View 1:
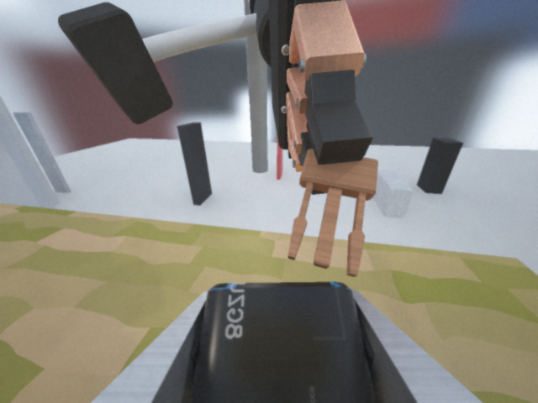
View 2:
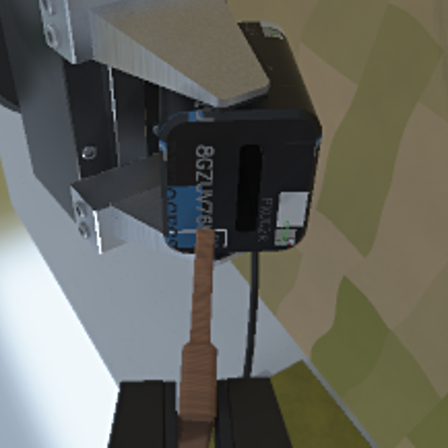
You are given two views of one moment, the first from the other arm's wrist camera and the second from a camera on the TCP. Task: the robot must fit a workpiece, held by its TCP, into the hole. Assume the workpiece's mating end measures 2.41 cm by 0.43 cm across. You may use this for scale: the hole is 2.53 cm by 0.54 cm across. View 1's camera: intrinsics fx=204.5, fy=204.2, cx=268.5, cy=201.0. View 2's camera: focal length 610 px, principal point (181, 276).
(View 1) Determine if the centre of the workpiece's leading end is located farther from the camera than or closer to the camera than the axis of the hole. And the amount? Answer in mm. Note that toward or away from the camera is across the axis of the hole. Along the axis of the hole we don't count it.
Closer, 9.8 mm

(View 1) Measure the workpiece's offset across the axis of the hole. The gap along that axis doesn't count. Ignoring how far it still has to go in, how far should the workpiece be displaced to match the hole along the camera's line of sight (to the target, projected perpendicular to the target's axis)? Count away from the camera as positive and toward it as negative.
+9.8 mm

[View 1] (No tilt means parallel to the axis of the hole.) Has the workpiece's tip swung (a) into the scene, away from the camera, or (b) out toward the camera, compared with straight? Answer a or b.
a

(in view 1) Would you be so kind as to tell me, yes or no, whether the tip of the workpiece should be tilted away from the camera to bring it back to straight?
No

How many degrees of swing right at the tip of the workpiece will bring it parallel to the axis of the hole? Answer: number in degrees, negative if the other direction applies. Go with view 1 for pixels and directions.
18

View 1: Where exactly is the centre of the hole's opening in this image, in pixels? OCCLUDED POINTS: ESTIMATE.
(278, 294)

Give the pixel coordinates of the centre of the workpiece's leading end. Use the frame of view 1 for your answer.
(320, 266)

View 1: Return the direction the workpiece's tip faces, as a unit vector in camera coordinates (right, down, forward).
[-0.29, 0.85, -0.43]

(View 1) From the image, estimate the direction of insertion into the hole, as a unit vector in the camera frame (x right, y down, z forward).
[0.00, 0.83, -0.55]

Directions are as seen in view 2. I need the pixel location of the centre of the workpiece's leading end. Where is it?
(203, 253)

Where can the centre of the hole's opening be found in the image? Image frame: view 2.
(248, 190)

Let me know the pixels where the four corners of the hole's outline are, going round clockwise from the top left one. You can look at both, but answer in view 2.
(240, 145), (263, 144), (256, 231), (235, 232)

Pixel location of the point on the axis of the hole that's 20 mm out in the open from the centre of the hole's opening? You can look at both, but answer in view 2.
(258, 244)

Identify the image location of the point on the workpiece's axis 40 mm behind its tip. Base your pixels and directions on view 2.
(195, 410)

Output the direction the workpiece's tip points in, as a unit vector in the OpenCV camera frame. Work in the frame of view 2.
[0.06, -0.87, 0.49]

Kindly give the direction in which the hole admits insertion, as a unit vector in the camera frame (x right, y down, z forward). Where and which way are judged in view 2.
[-0.03, -0.68, 0.73]

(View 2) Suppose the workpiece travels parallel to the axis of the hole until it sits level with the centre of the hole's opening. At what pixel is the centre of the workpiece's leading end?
(202, 237)

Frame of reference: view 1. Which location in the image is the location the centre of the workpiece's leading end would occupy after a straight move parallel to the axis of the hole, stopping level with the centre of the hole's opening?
(323, 287)
